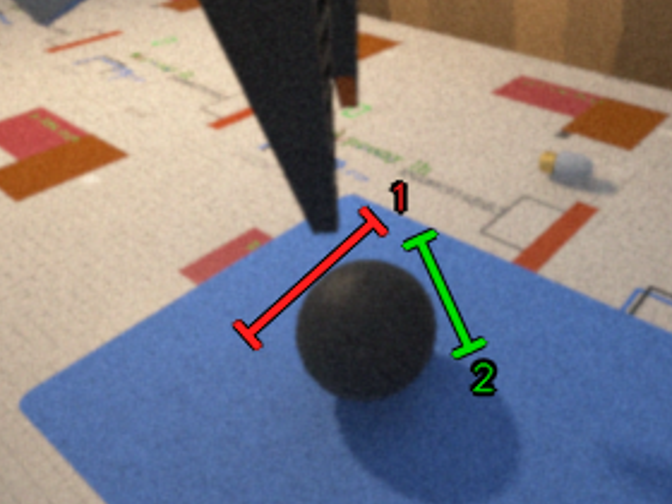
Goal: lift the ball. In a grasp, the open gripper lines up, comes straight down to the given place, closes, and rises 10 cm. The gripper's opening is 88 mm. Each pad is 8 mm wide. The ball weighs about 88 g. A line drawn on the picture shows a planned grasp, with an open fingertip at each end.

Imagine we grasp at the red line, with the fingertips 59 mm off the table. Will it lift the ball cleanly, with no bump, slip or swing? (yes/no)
no
